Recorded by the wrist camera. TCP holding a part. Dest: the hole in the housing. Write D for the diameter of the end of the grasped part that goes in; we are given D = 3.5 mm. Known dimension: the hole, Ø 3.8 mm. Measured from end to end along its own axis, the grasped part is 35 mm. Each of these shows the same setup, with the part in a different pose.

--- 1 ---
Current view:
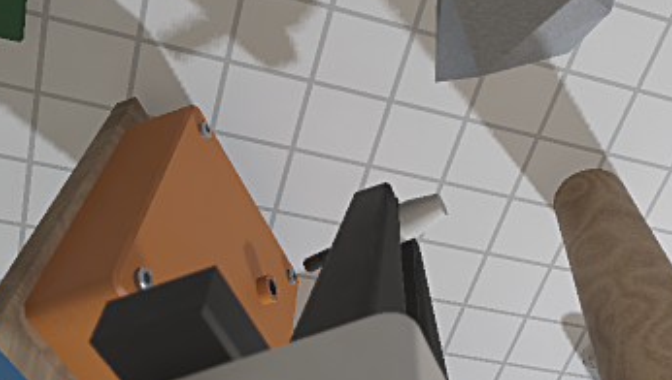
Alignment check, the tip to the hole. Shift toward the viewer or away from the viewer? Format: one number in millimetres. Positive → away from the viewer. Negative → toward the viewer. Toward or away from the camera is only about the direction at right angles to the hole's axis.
0.3

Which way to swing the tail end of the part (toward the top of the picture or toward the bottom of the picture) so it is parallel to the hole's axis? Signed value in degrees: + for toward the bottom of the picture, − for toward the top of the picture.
6

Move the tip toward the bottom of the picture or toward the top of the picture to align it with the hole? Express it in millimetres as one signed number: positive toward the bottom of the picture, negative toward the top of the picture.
2.1

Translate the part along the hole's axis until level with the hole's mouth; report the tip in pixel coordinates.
(269, 278)

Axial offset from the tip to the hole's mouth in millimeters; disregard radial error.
9.1 mm

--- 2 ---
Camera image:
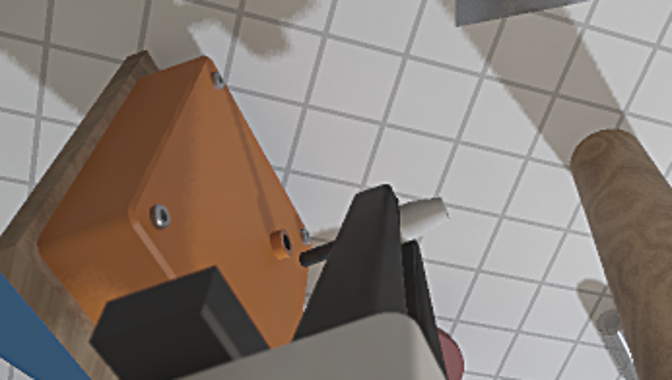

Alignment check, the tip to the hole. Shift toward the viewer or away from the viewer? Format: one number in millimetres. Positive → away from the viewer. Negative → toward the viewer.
-1.9

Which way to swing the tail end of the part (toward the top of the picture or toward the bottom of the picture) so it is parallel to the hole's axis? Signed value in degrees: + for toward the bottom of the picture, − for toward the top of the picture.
2

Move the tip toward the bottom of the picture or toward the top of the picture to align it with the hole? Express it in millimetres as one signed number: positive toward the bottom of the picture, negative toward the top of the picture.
-5.0

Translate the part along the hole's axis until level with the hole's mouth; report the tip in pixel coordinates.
(295, 262)

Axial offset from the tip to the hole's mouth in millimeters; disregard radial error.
1.3 mm

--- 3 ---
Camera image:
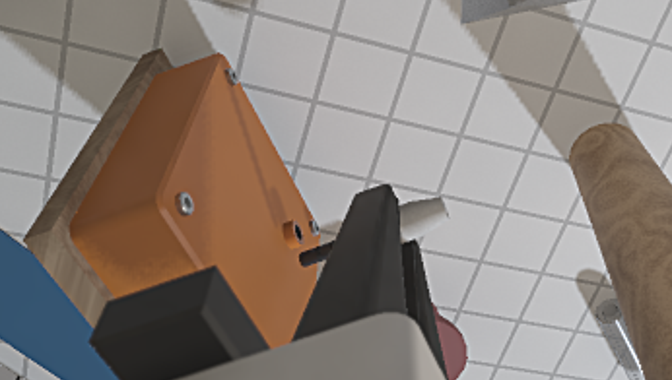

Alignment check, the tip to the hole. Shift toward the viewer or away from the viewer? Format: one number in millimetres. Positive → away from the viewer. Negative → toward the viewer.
4.6

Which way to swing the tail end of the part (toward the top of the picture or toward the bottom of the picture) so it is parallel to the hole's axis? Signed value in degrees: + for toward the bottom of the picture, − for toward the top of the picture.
1

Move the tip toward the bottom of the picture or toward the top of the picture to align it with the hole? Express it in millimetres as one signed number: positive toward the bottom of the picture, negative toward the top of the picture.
-6.3

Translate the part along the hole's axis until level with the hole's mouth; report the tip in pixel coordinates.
(300, 260)

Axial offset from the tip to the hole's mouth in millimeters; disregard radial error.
0.2 mm

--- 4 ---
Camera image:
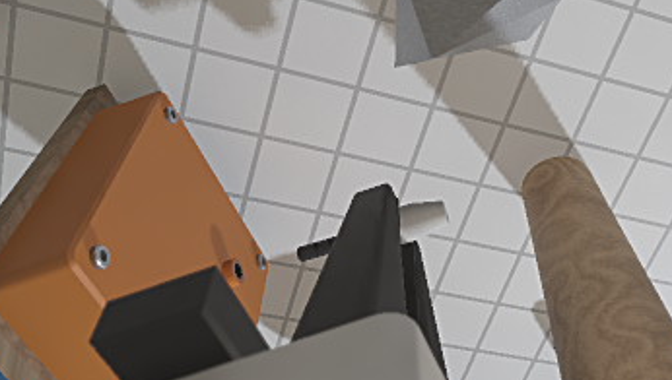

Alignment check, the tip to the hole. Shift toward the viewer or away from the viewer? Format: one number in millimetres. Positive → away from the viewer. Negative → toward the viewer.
4.0

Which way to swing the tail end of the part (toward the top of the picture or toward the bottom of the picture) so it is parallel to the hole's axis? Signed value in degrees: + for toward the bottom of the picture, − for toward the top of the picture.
-2

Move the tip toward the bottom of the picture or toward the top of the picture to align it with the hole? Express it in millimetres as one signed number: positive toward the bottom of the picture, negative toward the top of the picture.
-0.9

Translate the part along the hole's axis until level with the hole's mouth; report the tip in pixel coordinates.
(232, 277)

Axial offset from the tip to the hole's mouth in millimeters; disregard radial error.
16.2 mm

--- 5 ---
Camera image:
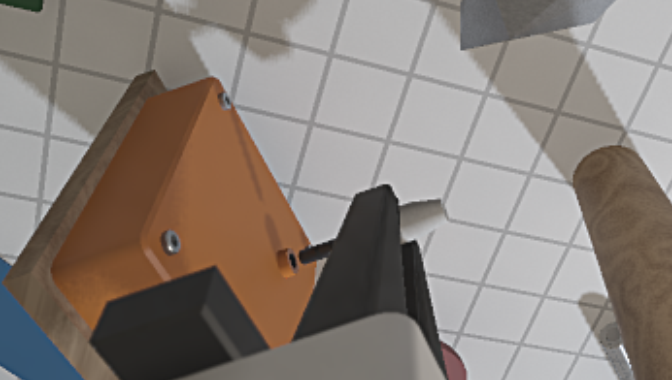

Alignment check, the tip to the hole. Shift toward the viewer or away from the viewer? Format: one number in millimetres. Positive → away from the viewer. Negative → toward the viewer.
0.0

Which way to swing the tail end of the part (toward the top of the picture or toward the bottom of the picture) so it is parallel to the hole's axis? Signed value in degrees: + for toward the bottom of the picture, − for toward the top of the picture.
0

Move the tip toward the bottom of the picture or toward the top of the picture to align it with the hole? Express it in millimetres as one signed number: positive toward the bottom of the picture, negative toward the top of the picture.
0.0

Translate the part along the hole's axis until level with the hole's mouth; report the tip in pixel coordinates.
(292, 260)

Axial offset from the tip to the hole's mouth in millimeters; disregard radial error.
1.9 mm

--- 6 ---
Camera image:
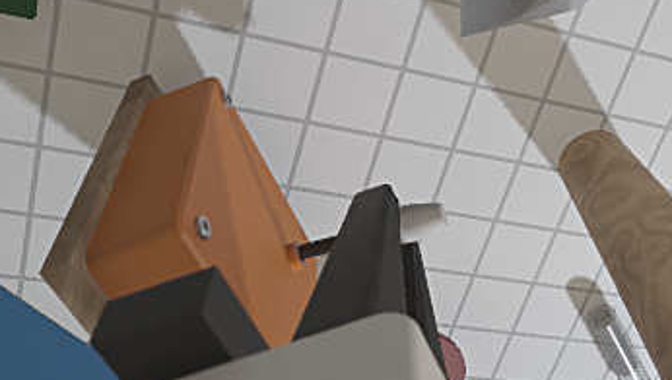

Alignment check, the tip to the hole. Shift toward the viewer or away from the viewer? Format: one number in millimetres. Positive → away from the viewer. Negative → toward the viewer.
1.0

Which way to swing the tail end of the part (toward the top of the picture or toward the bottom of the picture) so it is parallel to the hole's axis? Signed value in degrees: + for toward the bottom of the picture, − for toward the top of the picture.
-6

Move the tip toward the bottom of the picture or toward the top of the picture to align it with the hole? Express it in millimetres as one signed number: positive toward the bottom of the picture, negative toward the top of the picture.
0.3

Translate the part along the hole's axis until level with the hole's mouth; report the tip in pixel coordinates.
(298, 253)

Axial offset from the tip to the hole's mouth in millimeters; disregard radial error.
0.4 mm

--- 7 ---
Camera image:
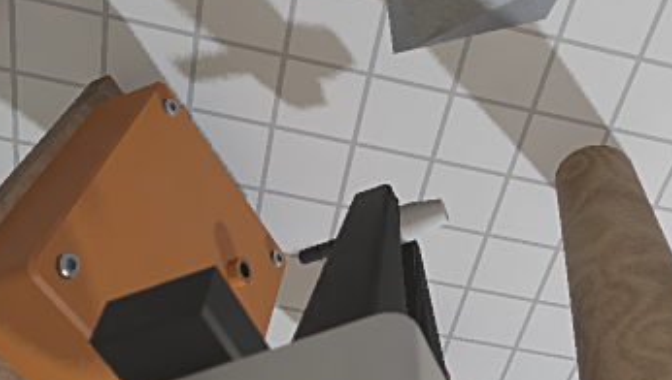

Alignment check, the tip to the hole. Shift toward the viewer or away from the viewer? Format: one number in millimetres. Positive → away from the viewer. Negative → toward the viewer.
-6.9

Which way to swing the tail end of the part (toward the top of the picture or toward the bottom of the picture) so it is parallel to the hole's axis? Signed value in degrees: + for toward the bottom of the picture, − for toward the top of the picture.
0

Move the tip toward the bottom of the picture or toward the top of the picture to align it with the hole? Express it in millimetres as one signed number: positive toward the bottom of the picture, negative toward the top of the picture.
-1.4

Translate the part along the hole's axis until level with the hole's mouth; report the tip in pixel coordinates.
(261, 271)

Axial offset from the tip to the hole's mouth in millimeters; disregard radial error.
10.2 mm

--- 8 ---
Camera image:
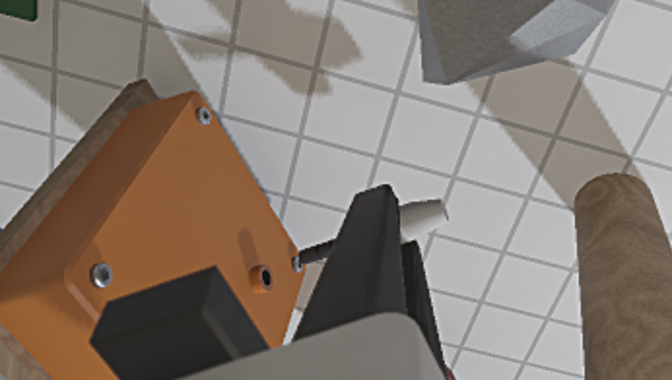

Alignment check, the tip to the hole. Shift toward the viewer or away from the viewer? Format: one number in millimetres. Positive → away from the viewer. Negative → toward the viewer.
-1.5

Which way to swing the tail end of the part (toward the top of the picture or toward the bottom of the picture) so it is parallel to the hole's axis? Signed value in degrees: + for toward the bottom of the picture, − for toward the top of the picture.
4

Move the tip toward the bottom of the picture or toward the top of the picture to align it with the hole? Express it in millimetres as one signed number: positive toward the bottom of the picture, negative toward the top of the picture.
2.3

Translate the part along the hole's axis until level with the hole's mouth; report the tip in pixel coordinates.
(267, 266)

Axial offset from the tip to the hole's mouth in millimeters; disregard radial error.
8.5 mm
